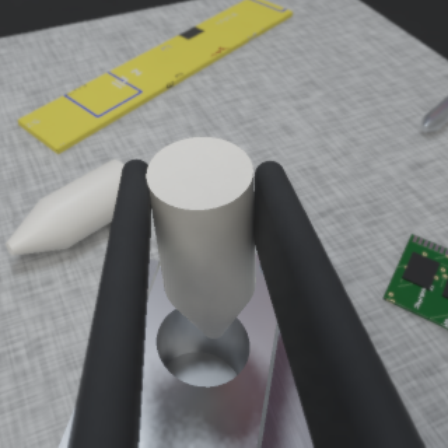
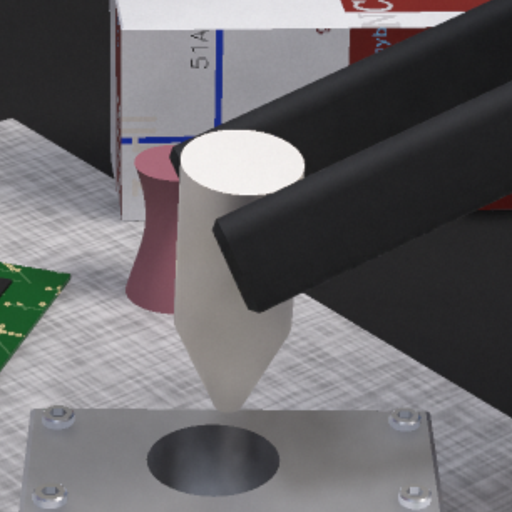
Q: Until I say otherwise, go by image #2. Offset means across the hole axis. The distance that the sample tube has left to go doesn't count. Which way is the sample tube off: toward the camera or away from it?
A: Away from the camera, 3.0 mm.
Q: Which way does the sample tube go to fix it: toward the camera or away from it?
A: Toward the camera, 3.0 mm.
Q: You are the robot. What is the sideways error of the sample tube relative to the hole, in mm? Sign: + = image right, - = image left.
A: +2.4 mm
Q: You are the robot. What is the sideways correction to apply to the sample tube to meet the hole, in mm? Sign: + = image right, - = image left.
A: -2.4 mm
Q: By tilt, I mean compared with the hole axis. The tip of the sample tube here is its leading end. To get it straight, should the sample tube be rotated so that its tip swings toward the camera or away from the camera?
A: Toward the camera
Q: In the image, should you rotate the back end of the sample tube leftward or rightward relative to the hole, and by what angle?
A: Leftward, 2°
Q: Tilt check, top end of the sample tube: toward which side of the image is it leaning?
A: Right
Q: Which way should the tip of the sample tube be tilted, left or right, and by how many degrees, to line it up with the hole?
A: Right, 2 degrees
